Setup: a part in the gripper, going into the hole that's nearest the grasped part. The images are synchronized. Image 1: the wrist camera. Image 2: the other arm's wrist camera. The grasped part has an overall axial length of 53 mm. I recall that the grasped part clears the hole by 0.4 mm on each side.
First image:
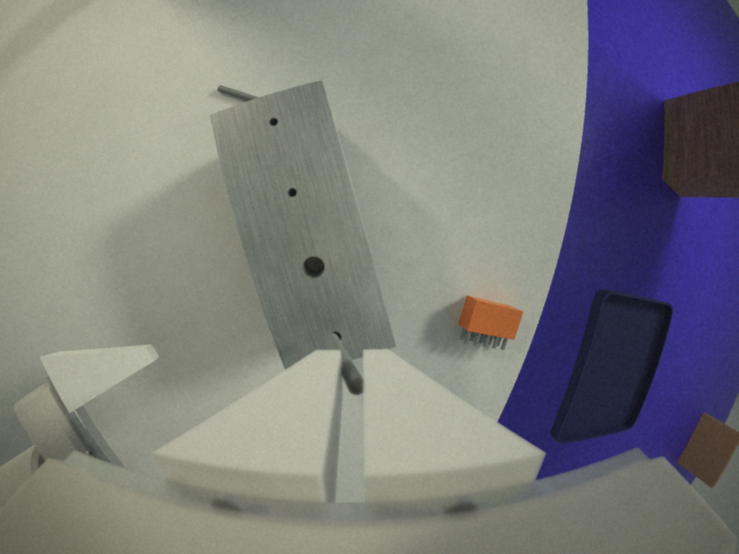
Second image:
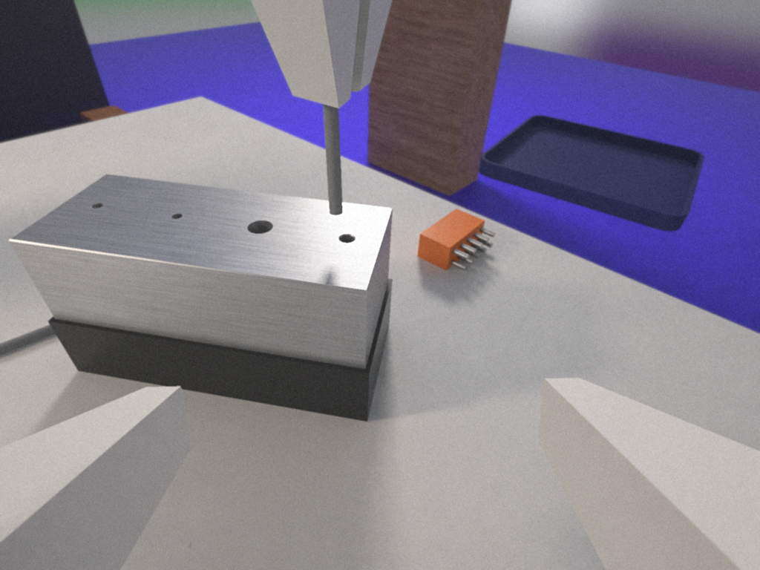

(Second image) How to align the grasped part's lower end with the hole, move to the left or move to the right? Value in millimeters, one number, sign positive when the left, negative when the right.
-4
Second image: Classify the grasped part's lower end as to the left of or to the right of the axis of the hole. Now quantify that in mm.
left, 4 mm
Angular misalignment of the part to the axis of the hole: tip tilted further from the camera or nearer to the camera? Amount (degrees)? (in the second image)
nearer, 8°
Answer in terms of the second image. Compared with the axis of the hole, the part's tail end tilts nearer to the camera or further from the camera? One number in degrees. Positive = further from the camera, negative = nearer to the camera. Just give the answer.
8
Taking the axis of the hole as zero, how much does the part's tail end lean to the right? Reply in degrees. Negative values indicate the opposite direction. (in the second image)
-1
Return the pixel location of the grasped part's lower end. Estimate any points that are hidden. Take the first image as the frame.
(332,338)
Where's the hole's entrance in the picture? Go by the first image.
(335,337)
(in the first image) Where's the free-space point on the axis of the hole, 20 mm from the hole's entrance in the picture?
(336,354)
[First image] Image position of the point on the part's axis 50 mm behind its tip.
(354,382)
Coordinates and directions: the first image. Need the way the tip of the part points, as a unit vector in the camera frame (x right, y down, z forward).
[-0.22, -0.07, 0.97]
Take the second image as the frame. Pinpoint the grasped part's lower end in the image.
(336,212)
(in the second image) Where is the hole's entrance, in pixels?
(347,238)
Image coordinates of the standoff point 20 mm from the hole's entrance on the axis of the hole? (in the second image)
(346,189)
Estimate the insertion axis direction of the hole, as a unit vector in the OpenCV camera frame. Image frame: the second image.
[-0.04, 0.77, 0.64]
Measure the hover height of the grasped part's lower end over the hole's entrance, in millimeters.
11 mm
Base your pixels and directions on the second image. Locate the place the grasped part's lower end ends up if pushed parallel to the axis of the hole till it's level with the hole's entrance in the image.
(336,237)
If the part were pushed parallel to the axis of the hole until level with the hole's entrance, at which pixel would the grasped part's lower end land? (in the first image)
(332,330)
